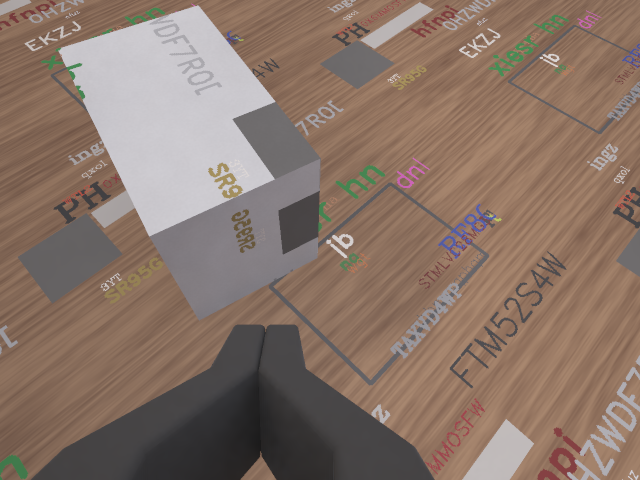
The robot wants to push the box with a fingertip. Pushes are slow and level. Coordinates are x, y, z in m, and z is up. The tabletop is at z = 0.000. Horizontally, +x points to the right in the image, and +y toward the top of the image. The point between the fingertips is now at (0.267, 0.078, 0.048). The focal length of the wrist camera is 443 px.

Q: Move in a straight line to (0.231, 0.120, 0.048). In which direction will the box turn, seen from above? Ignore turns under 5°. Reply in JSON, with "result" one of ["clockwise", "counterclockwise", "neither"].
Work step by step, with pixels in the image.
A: The push goes from (266, 367) to (151, 216).
In the image, it goes mostly up.
The center of mass is at (198, 162). Projected to the push's height, it's at (186, 123).
The push's line passes left of the center of mass.
Pushing up, left of the center of mass, turns it clockwise.
Answer: {"result": "clockwise"}

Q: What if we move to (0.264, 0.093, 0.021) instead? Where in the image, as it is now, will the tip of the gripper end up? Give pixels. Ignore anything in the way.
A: (266, 342)

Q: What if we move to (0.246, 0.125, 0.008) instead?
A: (227, 268)

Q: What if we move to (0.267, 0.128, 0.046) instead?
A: (277, 201)

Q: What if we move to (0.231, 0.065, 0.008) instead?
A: (152, 447)

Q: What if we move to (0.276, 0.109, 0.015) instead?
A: (307, 300)

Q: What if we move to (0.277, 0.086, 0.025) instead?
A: (309, 361)
